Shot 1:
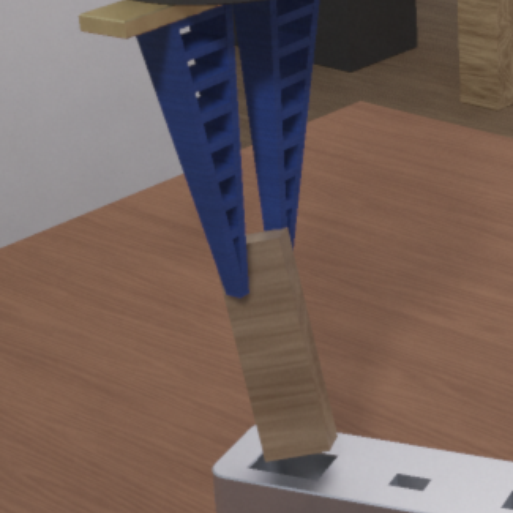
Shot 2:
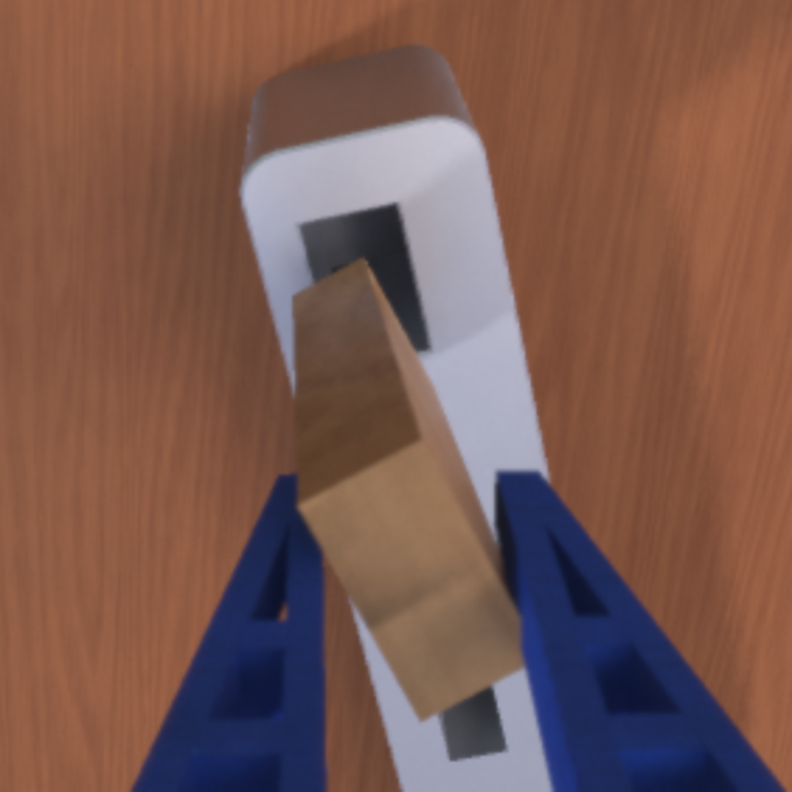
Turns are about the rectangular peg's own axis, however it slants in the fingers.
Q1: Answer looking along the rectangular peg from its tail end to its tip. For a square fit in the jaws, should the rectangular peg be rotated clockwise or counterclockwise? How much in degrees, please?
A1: 28 degrees clockwise

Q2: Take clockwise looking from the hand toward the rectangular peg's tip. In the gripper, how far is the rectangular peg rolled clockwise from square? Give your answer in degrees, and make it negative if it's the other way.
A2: -28

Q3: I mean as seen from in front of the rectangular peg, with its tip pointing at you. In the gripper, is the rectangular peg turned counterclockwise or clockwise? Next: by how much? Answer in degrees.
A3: 28 degrees clockwise

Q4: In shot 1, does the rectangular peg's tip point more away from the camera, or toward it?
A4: Away
